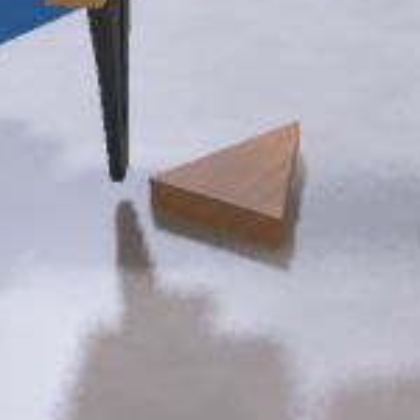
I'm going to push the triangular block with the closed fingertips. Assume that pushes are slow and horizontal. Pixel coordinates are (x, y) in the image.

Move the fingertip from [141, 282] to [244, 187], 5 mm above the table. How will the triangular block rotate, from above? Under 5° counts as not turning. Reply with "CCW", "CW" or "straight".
straight
